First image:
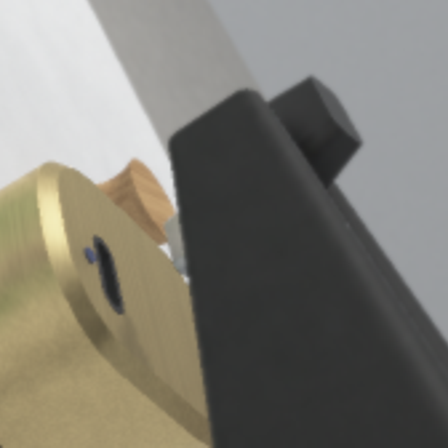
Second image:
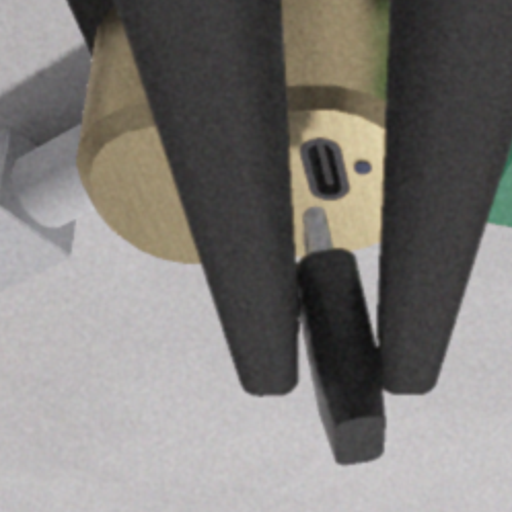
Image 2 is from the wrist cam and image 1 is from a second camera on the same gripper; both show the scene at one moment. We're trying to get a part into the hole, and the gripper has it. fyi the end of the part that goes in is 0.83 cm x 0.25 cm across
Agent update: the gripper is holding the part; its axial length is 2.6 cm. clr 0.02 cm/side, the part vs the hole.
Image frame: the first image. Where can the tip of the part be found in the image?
(174, 250)

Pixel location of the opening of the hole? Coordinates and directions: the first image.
(108, 274)

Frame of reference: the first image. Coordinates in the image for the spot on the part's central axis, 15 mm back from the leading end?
(265, 170)

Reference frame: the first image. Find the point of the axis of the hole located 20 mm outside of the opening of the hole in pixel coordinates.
(249, 195)

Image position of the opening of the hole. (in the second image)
(325, 170)

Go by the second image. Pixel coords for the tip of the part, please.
(314, 228)

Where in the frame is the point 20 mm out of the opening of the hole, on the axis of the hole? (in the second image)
(320, 319)

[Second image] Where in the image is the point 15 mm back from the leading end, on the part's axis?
(339, 347)

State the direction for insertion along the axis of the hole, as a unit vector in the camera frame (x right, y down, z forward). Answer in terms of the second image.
[0.03, -0.88, 0.47]

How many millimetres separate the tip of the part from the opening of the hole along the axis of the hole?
8.8 mm

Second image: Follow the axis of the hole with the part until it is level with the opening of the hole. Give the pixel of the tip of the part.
(316, 165)

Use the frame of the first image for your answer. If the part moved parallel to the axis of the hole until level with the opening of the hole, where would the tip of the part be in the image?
(113, 284)

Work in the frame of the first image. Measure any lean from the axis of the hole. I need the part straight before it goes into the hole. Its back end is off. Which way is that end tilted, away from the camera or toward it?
Toward the camera.

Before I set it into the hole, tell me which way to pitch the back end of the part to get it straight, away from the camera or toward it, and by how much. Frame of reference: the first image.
Away from the camera by 6°

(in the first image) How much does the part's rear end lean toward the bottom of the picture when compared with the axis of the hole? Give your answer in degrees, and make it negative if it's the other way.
-10

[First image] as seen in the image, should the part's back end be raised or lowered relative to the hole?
it should be lowered.

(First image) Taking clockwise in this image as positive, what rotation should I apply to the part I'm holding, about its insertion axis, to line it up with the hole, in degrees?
-9°

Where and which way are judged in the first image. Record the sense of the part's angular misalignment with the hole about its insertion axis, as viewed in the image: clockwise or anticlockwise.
clockwise
